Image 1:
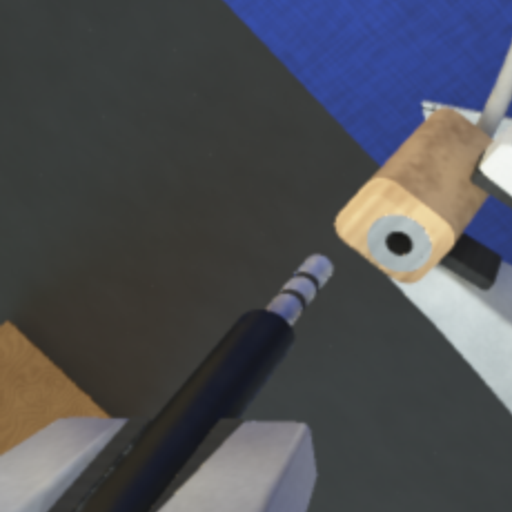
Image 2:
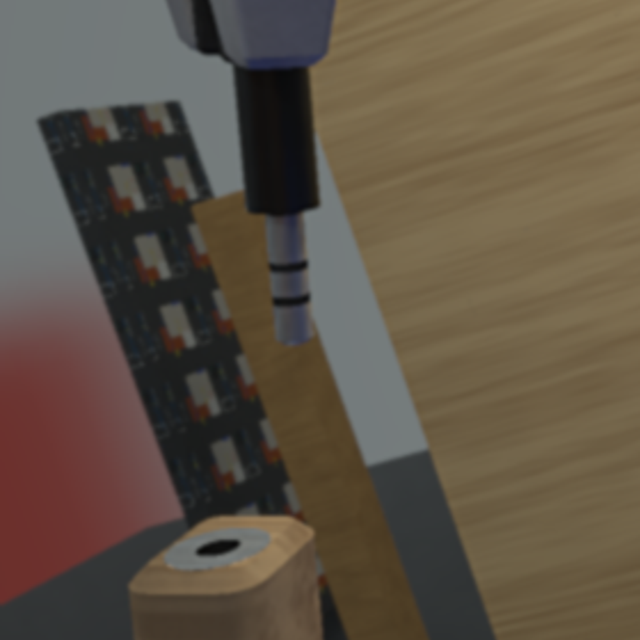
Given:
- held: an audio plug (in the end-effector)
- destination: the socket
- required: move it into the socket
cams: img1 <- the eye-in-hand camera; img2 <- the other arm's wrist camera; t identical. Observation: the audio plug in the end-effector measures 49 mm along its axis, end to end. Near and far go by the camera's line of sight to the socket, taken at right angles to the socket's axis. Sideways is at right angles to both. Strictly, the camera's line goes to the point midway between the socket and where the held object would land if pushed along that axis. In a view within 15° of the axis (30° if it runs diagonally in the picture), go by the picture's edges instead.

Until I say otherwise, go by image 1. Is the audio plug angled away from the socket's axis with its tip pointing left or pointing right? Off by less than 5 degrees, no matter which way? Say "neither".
neither

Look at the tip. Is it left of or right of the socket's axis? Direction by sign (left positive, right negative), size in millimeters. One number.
+6.1

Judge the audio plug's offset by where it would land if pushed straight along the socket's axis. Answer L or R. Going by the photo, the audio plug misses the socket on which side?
L

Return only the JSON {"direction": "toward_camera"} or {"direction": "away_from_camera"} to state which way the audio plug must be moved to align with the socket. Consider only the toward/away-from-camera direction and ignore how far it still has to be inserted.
{"direction": "away_from_camera"}

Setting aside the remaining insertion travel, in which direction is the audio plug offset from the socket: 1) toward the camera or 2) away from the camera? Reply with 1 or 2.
1

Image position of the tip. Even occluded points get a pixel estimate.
x=320, y=264

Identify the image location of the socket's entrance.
x=399, y=243

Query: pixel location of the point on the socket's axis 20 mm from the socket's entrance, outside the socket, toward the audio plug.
x=331, y=328

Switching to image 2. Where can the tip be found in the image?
x=295, y=341

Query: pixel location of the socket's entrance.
x=218, y=548

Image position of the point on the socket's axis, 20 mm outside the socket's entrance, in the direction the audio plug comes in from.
x=199, y=354

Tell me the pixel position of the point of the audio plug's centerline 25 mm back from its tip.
x=274, y=98

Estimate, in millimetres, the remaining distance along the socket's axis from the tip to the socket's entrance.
19.4 mm

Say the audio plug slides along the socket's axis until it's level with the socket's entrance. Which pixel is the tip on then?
x=310, y=520

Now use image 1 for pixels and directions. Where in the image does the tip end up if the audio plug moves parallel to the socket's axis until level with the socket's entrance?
x=388, y=188

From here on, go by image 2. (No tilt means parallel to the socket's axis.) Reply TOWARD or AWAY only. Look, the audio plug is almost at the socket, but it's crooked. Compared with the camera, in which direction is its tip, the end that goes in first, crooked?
AWAY

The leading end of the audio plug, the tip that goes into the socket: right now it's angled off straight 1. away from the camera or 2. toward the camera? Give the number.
1
